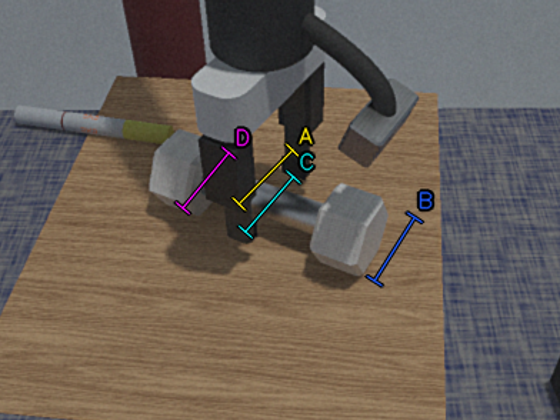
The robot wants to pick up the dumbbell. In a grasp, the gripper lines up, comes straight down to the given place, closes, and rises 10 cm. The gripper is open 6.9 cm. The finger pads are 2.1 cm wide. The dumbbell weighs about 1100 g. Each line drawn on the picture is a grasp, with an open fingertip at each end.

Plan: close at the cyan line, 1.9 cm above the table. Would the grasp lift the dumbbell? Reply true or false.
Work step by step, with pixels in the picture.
Open fingertips: (245, 231) and (293, 176)
Way in: clear.
The fingers overlap it by 1.9 cm from their tips.
Width at the pads: 2.3 cm
Once gripped, the pads press on it head-on.
Weight: about 1100 g
Center of mass: (266, 200), 0.0 cm horizontally from the middle of where it's gripped
The pads can hold that.
Answer: true
